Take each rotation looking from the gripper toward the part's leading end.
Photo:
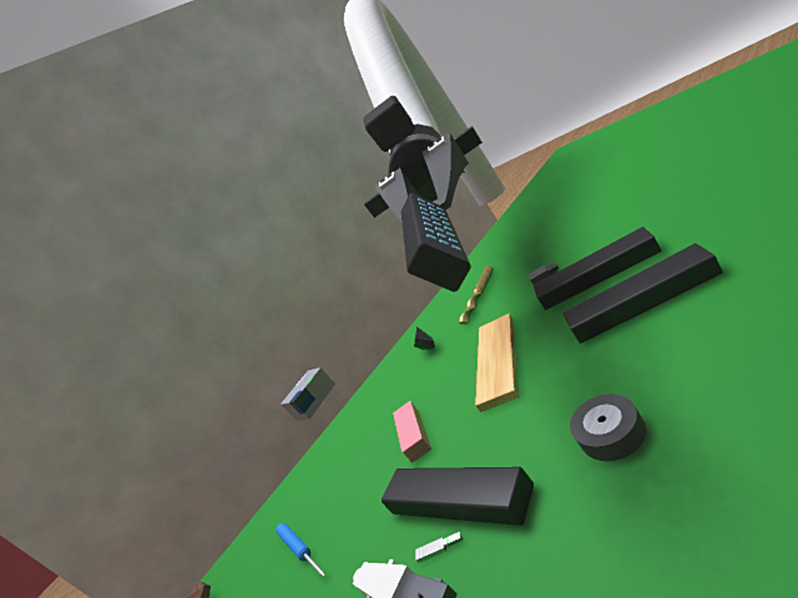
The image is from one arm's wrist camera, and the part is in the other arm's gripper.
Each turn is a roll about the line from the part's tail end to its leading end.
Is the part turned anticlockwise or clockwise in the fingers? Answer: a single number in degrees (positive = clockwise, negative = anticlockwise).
30
